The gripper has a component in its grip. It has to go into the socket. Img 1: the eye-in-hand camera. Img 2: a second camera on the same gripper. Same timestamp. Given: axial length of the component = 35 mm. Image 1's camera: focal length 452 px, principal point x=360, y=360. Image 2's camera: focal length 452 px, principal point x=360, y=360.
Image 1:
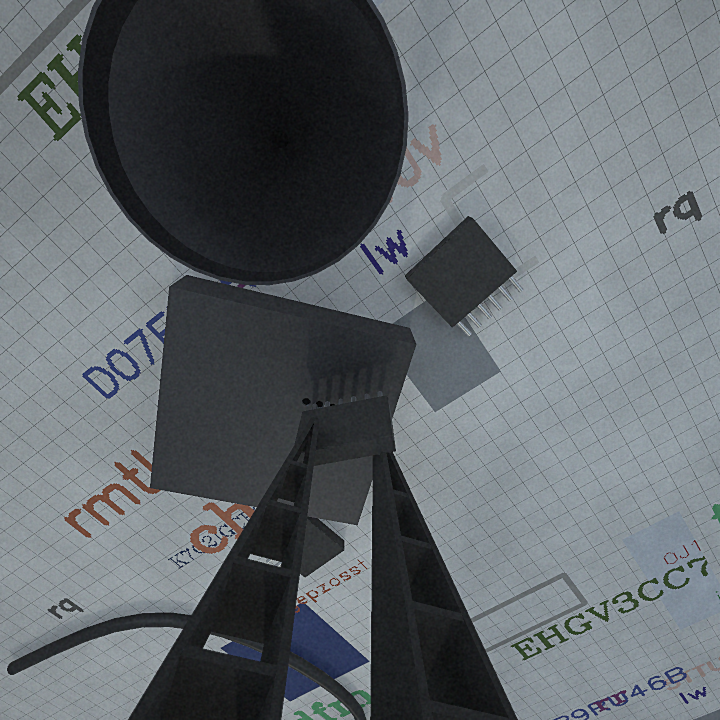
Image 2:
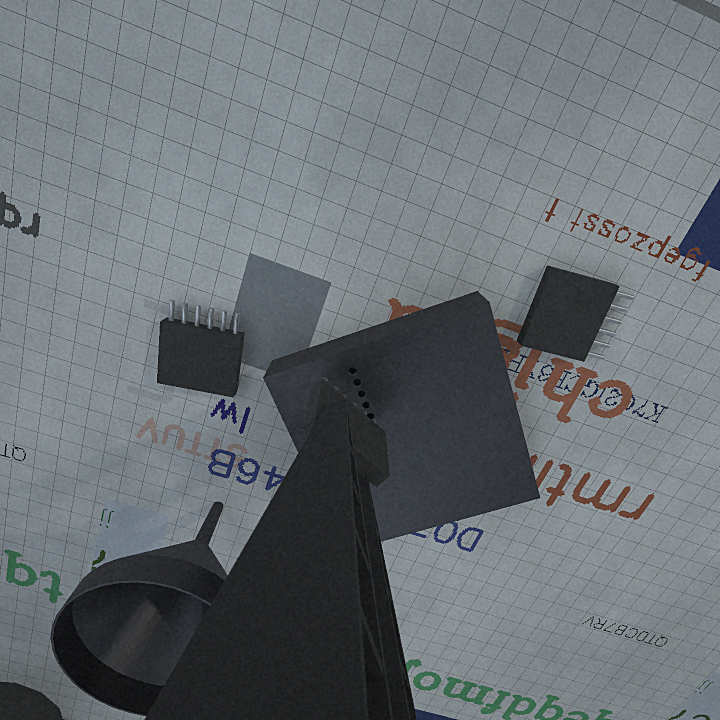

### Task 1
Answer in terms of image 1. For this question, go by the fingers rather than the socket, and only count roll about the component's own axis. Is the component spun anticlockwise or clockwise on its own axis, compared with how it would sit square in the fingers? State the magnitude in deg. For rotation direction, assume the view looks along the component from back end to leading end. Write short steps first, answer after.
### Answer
Across its leading end, its midline runs from x=313, y=406 to x=381, y=393
Square in the fingers, that would run from x=313, y=389 to x=380, y=410
So it's rolled about 31° anticlockwise
Answer: anticlockwise, 31°
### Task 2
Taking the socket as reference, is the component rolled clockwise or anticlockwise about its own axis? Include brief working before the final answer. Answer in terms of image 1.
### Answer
Across its leading end, its midline runs from x=313, y=406 to x=381, y=393
Matched to the socket, that would run from x=312, y=391 to x=381, y=407
So it's rolled about 27° anticlockwise
Answer: anticlockwise
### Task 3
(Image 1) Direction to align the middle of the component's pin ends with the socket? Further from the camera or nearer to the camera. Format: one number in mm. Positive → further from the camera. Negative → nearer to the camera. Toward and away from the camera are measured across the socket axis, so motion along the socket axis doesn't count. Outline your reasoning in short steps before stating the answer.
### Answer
Image 1: leading end at x=347, y=399, socket at x=338, y=408
Image 2: leading end at x=349, y=400, socket at x=363, y=400
Let g be the gap along the axis, d the offset away from image 1's camera, and s the offset to the right in image 1
s ≈ 3.2 mm
In image 1 it looks -3.5 mm out along the axis: 0.49 g + 0.87 d - 0.02 s = -3.5
In image 2 it looks 0.1 mm out along the axis: 0.44 g - 0.48 d - 0.76 s = 0.1
Solving: g = 0.9 mm, d = -4.5 mm
Answer: 4.5
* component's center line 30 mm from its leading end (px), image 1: x=344, y=443
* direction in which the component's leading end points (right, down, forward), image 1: [0.00, -0.38, 0.92]
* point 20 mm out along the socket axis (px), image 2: x=363, y=426
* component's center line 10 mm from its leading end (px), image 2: x=348, y=413
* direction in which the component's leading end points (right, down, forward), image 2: [0.00, -0.38, 0.92]
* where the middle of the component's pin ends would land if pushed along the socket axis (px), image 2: x=349, y=399
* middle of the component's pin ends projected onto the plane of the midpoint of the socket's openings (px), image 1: x=347, y=398
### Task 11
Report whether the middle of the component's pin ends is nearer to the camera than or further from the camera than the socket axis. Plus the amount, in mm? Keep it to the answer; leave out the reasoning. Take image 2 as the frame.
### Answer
nearer, 0.1 mm
